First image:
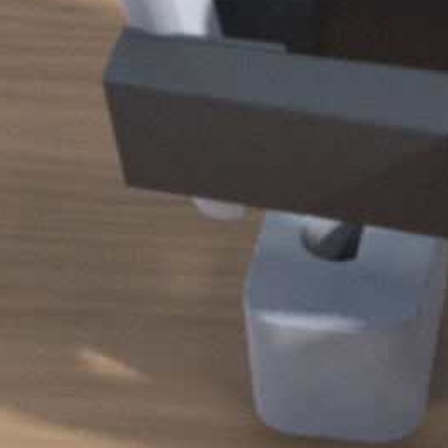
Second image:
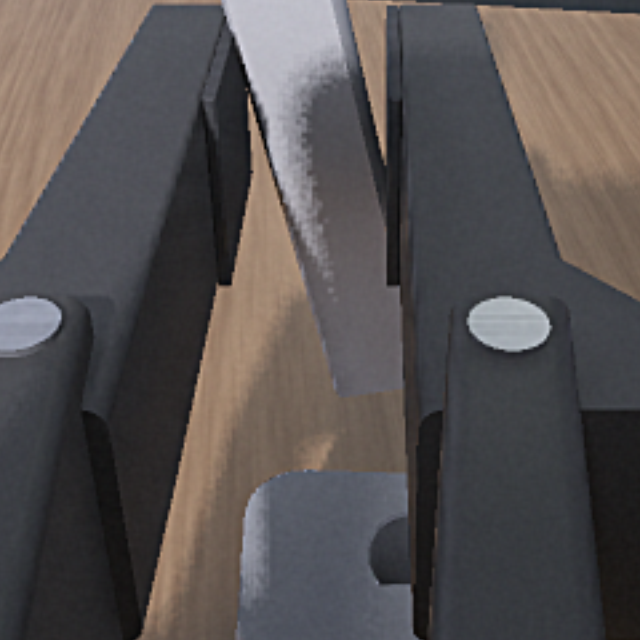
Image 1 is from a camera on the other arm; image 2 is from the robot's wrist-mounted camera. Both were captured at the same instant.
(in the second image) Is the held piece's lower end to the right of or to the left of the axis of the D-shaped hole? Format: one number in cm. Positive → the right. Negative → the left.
-0.8

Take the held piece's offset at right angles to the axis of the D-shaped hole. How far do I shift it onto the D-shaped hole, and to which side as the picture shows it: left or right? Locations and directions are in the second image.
8 mm to the right

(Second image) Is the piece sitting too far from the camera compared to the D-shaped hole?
Yes

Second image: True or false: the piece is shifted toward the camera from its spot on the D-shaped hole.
False

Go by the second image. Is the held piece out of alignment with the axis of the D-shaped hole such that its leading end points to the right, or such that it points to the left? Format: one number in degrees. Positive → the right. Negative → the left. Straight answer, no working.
17

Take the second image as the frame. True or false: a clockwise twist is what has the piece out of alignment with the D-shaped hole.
True
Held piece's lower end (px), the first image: [229, 184]
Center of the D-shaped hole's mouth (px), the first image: [339, 232]
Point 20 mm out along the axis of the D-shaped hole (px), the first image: [334, 135]
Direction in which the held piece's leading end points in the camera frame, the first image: [0.06, 0.50, 0.86]
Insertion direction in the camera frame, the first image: [0.00, 0.73, 0.68]
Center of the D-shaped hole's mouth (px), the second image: [423, 556]
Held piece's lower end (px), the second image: [381, 372]
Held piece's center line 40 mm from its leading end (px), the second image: [303, 72]
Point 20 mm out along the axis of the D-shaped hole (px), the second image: [447, 425]
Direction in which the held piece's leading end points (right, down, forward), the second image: [0.20, 0.86, 0.47]
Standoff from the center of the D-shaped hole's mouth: 1.3 cm
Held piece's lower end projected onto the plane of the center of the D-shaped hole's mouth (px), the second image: [369, 452]
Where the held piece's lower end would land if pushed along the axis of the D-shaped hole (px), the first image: [237, 247]

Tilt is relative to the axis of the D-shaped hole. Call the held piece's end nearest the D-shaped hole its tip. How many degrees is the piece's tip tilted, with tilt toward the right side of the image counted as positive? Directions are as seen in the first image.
5°

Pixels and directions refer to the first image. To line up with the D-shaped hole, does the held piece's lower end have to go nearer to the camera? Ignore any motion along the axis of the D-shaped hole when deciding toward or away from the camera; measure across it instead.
No

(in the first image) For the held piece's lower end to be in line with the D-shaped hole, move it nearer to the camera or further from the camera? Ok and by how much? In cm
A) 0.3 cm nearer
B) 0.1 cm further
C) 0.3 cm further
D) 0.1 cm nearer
B
